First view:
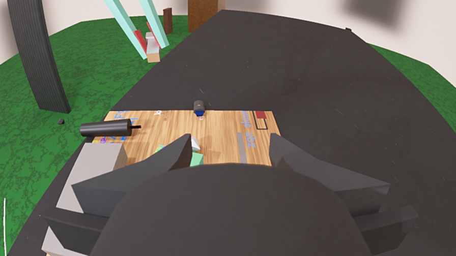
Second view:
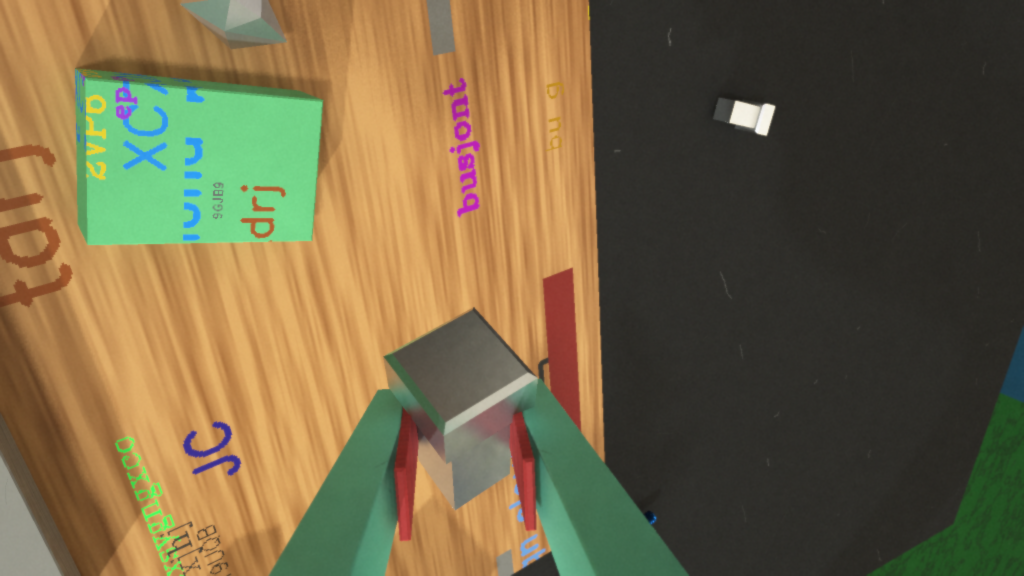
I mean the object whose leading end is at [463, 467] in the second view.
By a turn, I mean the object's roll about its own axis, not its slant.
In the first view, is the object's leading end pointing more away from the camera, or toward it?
toward

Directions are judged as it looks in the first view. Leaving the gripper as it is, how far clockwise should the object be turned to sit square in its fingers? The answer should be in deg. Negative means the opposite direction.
-31

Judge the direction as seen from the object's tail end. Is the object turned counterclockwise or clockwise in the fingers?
counterclockwise

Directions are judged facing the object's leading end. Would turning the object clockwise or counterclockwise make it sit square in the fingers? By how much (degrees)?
counterclockwise, 31°

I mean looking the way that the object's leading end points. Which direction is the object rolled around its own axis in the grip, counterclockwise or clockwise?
counterclockwise
